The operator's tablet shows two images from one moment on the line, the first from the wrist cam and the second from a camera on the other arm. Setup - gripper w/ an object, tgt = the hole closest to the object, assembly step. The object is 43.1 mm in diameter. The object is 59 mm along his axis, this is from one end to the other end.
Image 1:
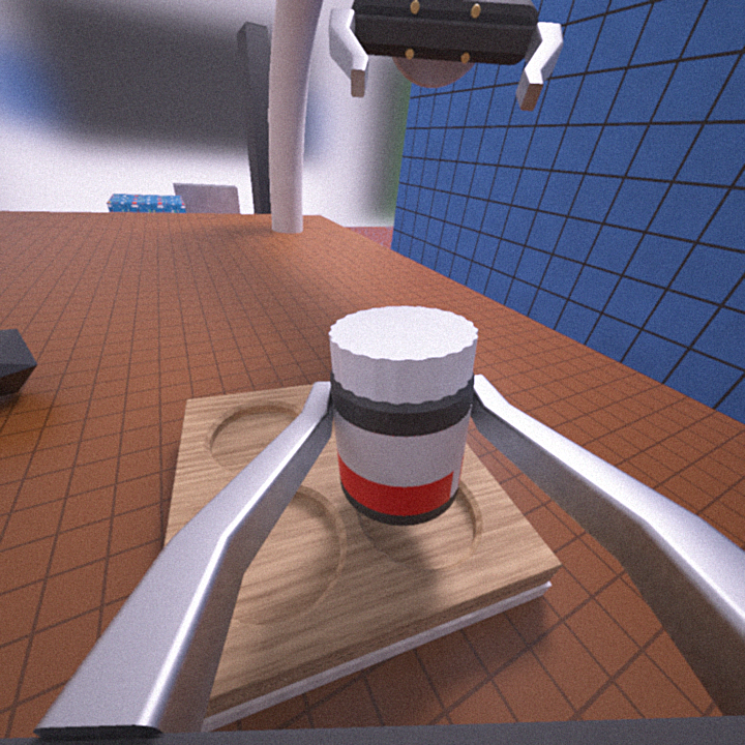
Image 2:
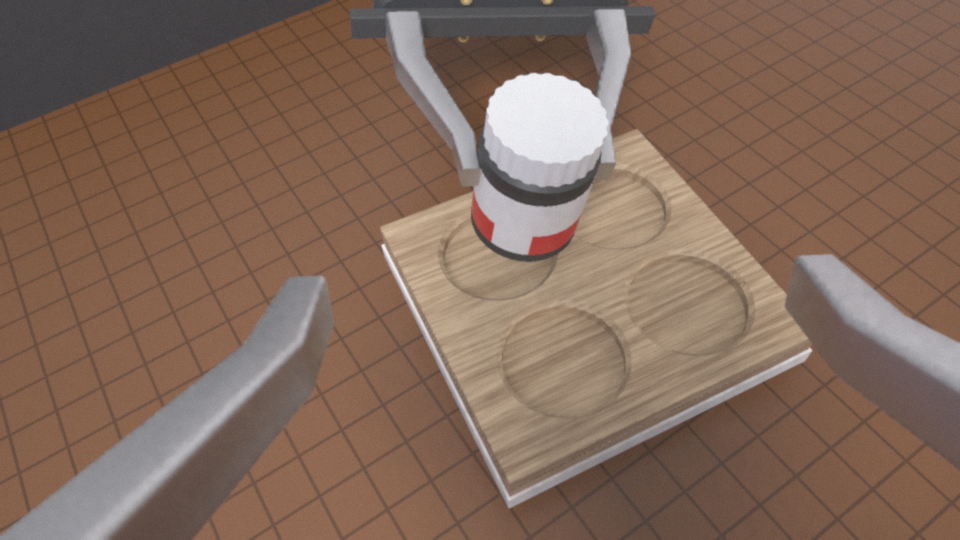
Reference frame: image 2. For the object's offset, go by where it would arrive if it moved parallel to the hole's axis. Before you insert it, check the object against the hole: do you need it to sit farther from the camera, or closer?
Closer
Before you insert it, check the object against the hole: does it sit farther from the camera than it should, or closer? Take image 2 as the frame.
Farther
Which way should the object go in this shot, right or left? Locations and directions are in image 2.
It should go left.
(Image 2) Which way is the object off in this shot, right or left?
It's off to the right.
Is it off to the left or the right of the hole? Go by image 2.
right
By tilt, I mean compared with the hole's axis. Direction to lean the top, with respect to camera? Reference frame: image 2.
Away from the camera.
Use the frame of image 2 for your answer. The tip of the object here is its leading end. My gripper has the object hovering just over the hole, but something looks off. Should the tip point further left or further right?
Further right.
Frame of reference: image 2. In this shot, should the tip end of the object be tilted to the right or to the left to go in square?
It should be tilted to the right.
